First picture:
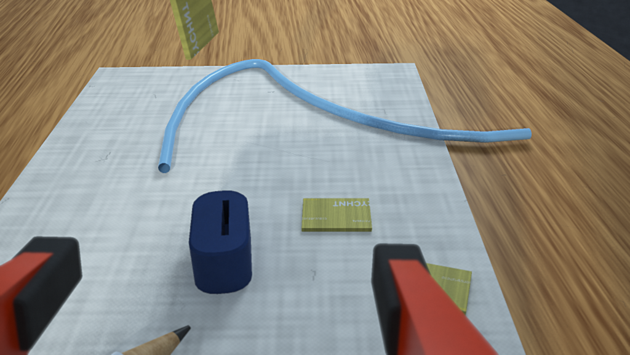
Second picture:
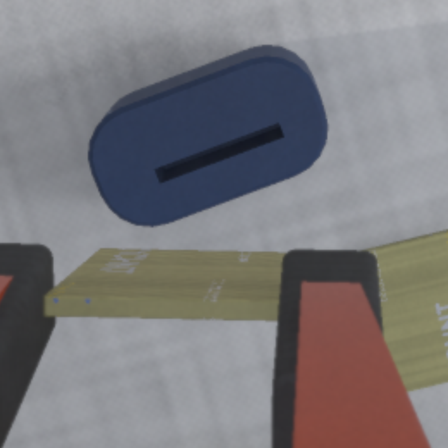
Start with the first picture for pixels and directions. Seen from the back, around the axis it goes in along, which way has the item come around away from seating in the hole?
Clockwise

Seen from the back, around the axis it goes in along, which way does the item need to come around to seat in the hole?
Counterclockwise

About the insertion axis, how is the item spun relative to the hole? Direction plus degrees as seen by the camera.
CW 21.8°

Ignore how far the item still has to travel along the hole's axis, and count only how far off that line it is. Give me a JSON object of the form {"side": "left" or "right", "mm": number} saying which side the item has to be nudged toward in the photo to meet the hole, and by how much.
{"side": "right", "mm": 1.2}

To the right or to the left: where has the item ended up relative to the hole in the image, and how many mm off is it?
To the left, 1.2 mm

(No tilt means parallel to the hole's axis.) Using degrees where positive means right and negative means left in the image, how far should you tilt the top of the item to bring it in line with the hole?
7.3°
